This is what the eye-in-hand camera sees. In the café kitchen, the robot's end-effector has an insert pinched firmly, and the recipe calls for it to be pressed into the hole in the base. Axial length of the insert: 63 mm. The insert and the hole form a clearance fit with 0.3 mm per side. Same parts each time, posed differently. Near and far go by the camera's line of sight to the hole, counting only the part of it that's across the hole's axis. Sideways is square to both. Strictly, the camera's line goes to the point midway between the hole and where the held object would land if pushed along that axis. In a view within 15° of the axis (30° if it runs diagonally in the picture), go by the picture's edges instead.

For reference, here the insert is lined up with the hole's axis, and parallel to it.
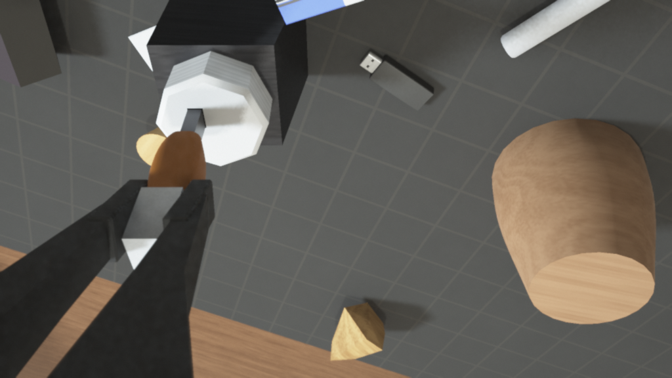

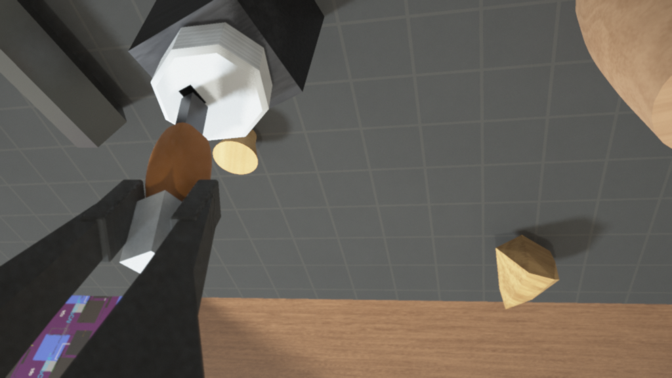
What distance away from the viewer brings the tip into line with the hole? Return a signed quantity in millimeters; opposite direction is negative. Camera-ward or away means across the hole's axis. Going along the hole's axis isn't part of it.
-1

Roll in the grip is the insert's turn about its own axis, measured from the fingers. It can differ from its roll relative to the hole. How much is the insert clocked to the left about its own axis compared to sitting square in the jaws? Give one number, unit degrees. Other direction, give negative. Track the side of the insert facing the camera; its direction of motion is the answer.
31

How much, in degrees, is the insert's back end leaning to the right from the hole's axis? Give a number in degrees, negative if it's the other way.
4
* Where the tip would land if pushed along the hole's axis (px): (195, 100)

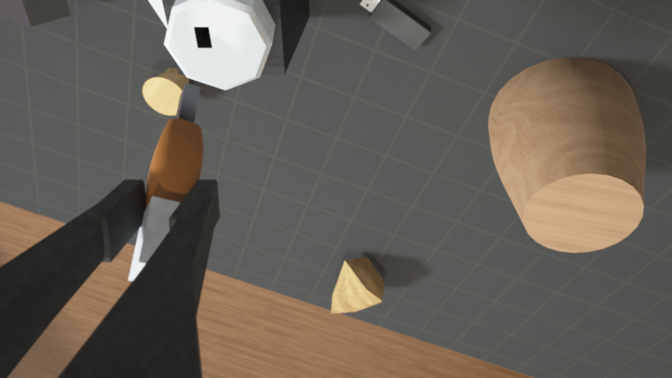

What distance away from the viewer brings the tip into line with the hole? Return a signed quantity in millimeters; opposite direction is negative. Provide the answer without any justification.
-3

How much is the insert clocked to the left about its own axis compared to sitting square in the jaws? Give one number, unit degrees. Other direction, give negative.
-27

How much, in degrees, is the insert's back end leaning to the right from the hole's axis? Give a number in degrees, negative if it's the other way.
7
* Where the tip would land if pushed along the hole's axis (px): (205, 47)

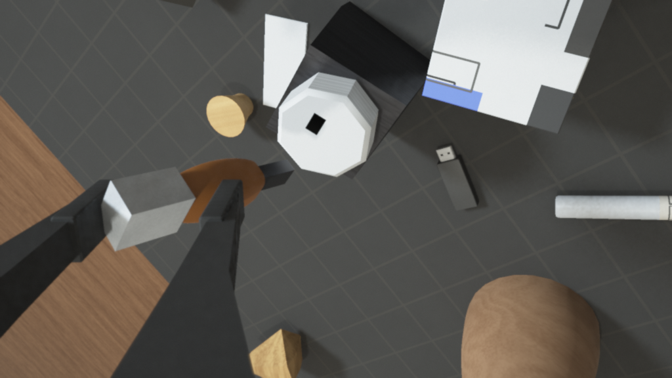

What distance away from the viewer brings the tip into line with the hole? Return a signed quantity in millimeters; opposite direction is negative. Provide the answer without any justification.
-4

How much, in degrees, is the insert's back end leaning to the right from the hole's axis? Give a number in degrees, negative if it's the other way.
-32
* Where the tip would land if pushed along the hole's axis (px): (310, 130)

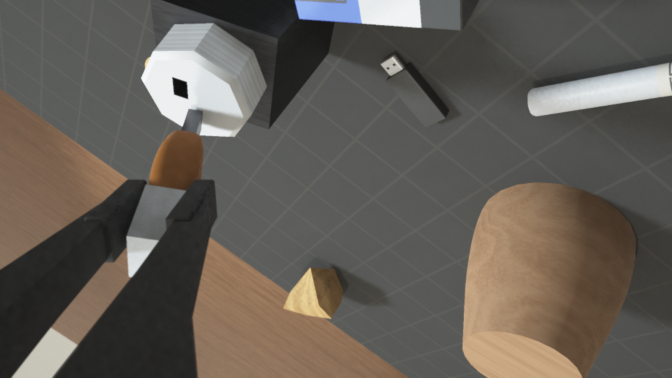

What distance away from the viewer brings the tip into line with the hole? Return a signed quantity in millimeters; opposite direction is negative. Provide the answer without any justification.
-7

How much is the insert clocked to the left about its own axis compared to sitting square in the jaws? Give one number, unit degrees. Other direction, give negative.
-13

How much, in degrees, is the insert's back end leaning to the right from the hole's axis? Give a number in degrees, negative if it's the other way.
8
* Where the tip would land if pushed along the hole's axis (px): (197, 115)

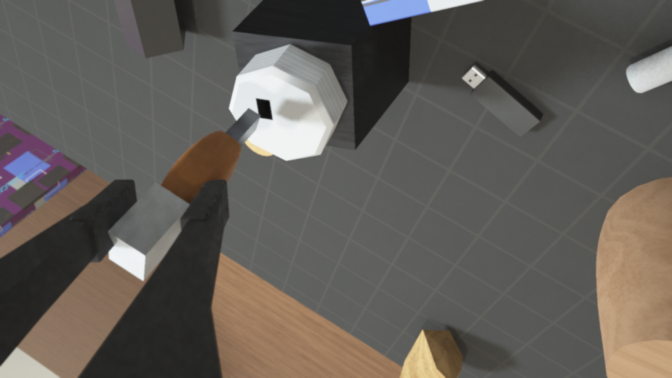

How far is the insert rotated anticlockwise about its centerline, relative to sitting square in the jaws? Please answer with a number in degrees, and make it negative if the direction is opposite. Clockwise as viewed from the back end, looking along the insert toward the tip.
-20

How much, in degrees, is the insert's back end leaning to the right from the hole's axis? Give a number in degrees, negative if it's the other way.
-4
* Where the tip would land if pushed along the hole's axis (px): (261, 107)

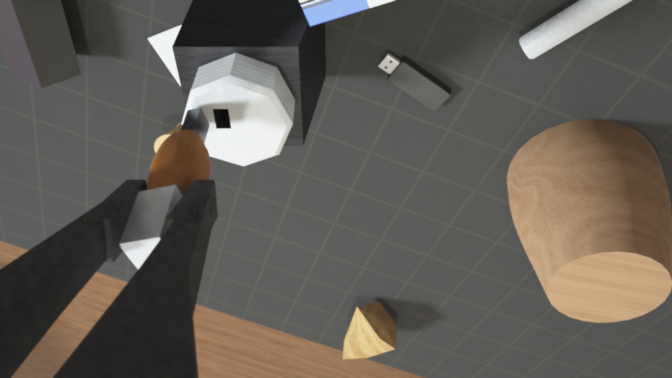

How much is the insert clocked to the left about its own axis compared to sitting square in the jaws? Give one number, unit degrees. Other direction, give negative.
14

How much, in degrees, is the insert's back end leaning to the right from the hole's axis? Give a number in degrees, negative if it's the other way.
0
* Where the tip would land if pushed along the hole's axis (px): (199, 113)

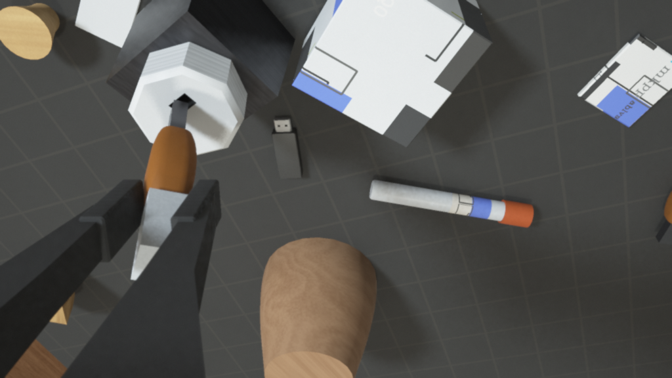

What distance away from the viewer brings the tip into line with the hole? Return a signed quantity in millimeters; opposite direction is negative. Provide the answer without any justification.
-1

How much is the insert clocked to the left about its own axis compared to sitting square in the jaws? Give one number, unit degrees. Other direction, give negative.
-23

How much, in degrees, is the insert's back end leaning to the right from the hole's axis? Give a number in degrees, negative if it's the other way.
5
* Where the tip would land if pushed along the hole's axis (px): (179, 106)
